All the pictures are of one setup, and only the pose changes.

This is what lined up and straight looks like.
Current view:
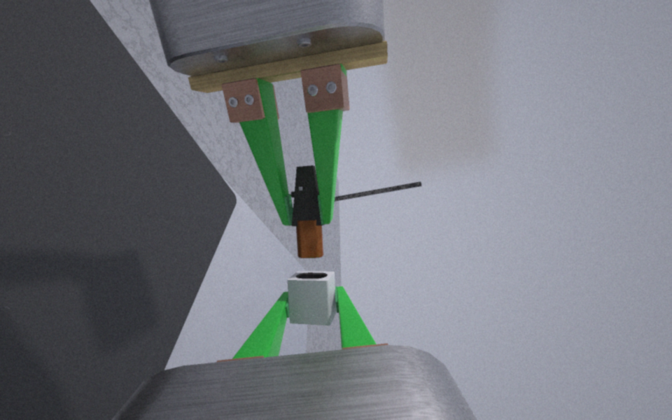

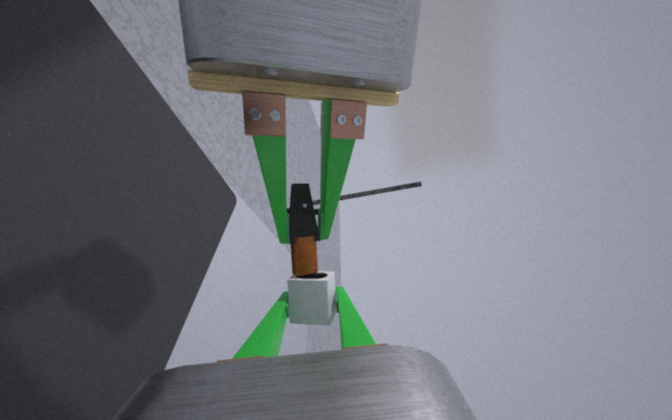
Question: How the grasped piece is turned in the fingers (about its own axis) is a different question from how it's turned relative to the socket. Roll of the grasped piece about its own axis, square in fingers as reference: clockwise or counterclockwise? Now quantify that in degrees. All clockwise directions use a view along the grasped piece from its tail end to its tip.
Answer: 0°
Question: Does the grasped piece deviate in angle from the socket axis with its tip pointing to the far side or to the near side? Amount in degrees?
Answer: 2° to the near side
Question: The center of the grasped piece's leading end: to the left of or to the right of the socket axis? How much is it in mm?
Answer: 3.4 mm left

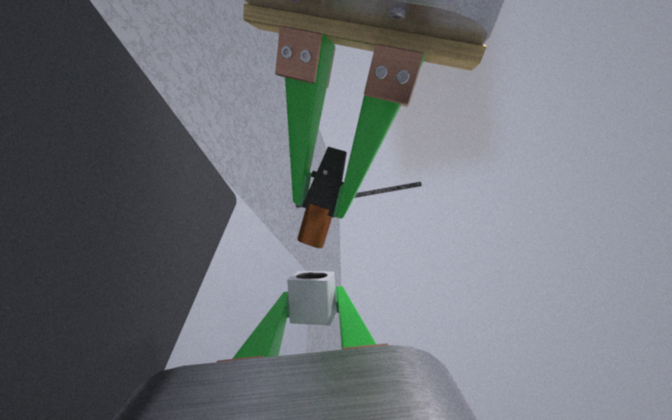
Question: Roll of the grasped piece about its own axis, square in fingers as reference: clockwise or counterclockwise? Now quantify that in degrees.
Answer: 0°
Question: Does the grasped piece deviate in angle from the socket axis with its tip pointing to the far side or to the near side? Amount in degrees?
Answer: 8° to the far side
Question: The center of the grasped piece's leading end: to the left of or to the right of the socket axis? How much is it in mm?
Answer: 0.1 mm right

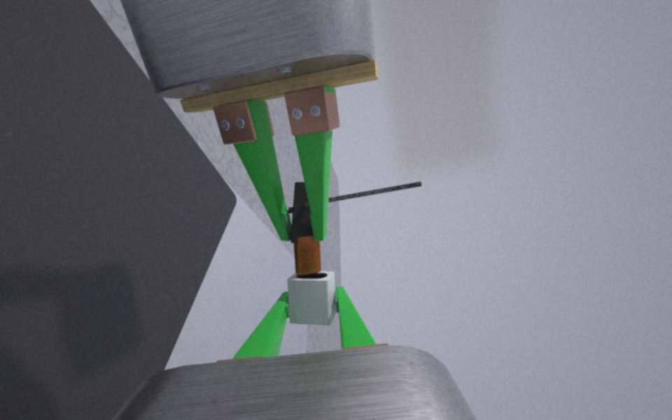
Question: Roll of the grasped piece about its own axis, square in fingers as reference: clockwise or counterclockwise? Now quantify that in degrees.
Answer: 31° counterclockwise
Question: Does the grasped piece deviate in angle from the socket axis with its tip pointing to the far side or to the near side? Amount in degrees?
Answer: 0°
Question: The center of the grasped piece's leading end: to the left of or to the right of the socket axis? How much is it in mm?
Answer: 1.6 mm left

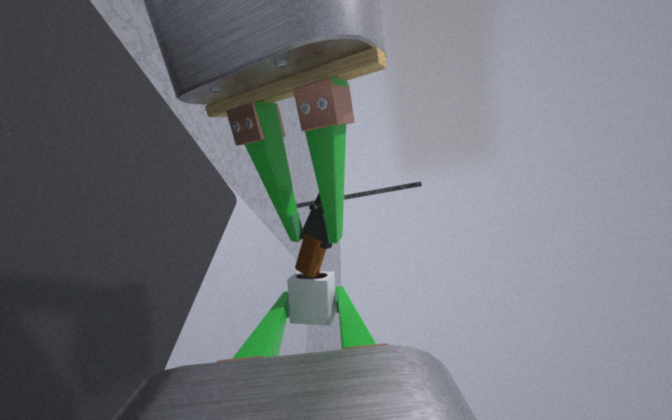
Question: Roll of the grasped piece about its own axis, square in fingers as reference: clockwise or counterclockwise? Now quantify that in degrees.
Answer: 1° counterclockwise
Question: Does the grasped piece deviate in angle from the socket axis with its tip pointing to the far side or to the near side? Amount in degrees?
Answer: 8° to the far side
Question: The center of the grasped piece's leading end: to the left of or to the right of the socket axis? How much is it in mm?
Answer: 2.9 mm left

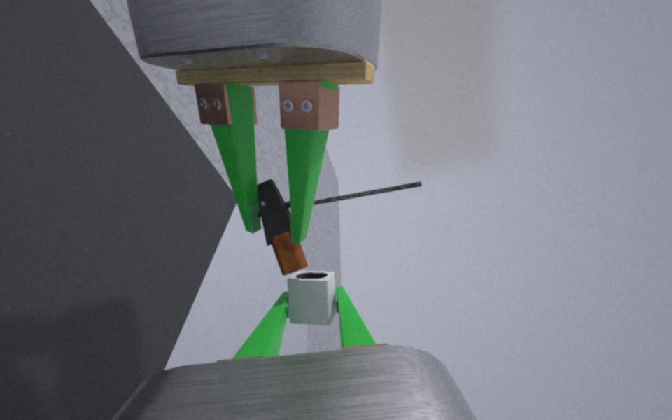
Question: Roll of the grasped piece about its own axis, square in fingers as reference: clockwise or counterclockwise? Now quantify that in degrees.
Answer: 12° counterclockwise
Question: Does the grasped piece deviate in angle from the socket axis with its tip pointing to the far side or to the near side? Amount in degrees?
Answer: 10° to the near side
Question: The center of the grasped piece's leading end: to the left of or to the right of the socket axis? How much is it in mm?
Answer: 8.5 mm left

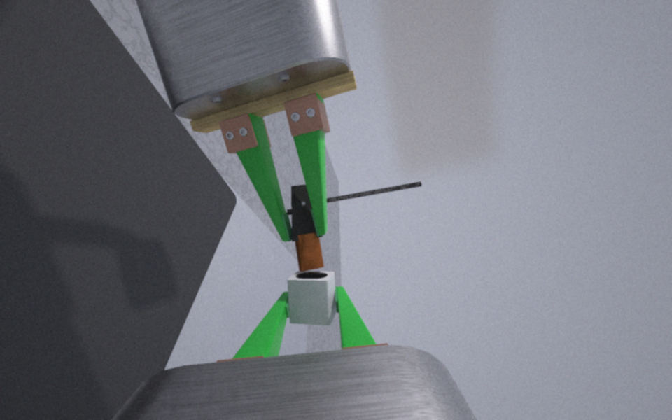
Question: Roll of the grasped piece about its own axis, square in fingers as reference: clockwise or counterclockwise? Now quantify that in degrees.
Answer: 26° counterclockwise
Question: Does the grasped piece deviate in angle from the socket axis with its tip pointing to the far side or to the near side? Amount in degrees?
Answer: 9° to the near side
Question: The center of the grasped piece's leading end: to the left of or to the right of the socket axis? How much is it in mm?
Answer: 0.3 mm right

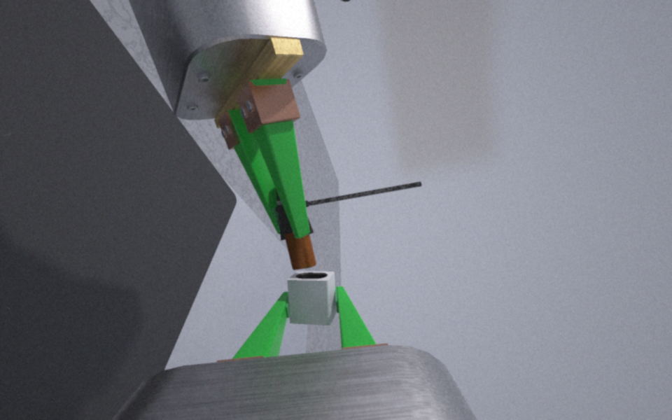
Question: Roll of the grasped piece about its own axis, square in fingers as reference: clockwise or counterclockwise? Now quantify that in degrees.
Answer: 31° counterclockwise
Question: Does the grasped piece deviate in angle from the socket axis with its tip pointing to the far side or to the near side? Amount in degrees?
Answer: 3° to the near side
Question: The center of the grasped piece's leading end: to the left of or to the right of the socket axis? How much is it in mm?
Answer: 3.7 mm left
